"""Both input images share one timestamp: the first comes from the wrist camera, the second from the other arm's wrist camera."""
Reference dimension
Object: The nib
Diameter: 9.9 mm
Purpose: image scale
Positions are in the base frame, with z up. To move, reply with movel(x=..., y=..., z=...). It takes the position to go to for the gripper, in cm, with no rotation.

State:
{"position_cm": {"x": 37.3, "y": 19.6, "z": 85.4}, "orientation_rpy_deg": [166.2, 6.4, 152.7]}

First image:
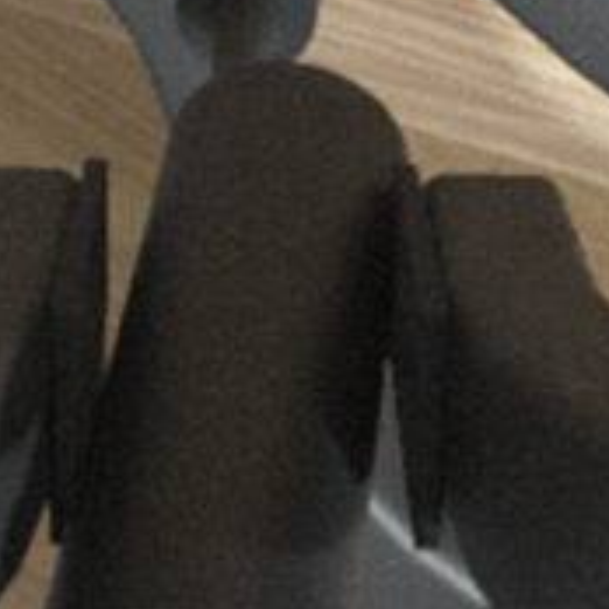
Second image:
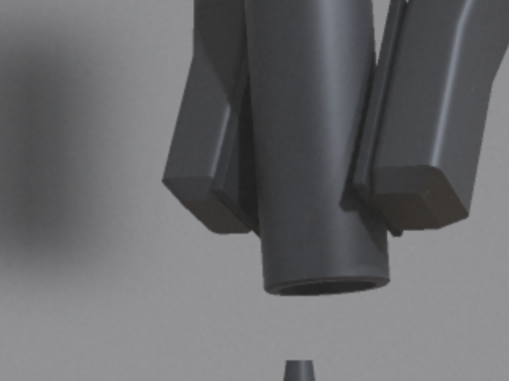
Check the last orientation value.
[166.2, 6.4, 152.7]
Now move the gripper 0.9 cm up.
movel(x=37.3, y=19.6, z=86.3)
